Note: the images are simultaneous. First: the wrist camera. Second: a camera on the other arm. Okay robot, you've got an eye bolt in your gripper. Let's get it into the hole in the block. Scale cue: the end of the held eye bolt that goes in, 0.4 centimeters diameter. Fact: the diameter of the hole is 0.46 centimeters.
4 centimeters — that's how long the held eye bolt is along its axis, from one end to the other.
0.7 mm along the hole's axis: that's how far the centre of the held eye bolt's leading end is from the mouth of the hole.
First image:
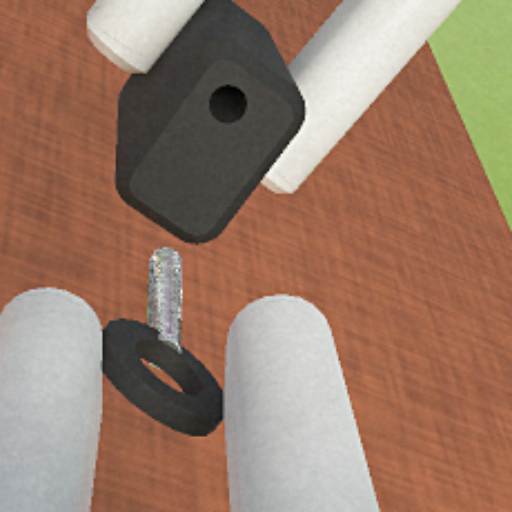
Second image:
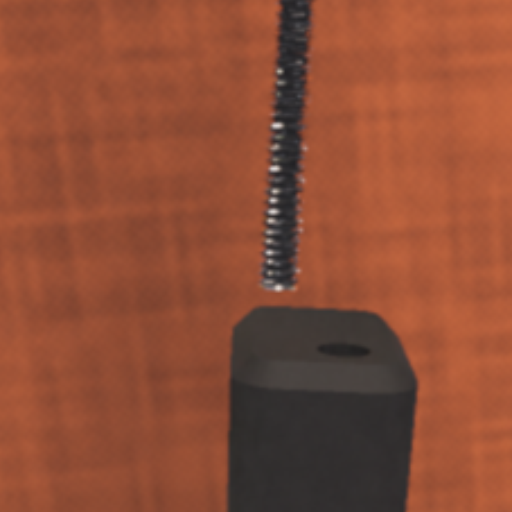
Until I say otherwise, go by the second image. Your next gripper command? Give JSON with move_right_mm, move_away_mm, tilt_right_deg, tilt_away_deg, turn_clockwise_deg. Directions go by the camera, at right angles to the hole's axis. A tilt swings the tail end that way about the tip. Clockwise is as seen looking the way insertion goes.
{"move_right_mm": 6.2, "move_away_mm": -19.8, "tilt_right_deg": -2, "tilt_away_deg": -1, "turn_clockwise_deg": 0}

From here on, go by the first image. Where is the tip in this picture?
[165, 261]

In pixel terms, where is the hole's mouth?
[227, 104]

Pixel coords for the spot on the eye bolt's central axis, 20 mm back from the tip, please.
[163, 326]

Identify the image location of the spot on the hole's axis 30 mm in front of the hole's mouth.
[249, 180]

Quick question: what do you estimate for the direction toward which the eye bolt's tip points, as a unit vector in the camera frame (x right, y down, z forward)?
[-0.03, -0.46, 0.89]

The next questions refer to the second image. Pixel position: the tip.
[277, 288]

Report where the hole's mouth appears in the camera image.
[343, 350]

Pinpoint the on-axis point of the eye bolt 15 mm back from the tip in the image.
[288, 118]

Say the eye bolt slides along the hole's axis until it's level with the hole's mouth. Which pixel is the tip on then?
[277, 295]

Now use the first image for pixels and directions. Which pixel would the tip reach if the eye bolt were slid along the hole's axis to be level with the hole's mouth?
[165, 258]

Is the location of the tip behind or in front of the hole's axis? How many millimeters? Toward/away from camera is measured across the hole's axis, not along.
18.0 mm behind

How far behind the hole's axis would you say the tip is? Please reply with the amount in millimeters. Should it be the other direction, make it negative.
18.0
